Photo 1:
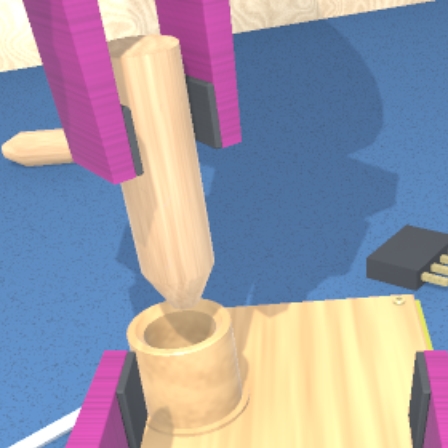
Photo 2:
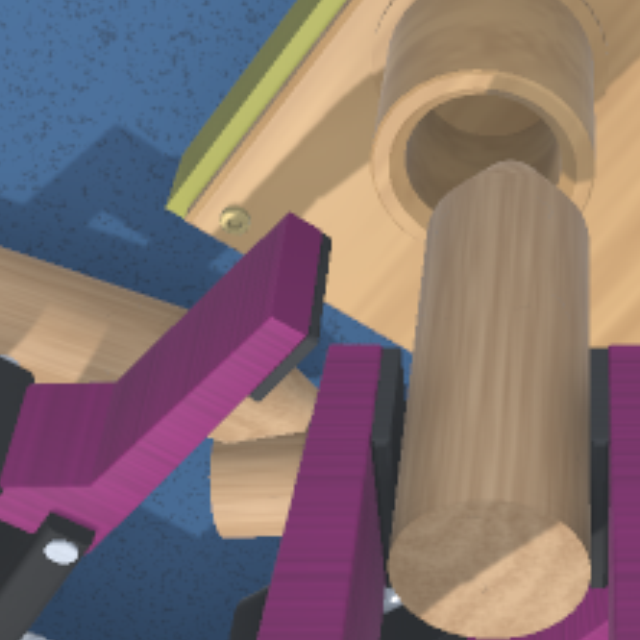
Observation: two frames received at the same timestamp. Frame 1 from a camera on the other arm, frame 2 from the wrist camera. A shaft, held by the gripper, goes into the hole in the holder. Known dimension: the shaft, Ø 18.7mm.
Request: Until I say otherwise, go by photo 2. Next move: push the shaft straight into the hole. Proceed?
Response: Not yet. Move the shaft 4 mm left and 1 mm to the far side. Then slide it straight in.
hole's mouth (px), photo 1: (178, 324)
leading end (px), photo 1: (185, 301)
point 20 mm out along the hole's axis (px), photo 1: (164, 256)
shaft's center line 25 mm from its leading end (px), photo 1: (167, 213)
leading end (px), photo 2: (511, 186)
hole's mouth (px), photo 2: (482, 171)
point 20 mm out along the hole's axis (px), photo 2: (475, 267)
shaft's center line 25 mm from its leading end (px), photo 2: (503, 315)
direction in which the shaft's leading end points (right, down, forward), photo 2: [0.00, -0.67, 0.75]
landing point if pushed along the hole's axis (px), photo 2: (512, 164)
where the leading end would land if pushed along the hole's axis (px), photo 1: (188, 317)
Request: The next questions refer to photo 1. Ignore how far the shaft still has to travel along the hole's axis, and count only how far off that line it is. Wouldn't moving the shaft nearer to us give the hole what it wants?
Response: Yes
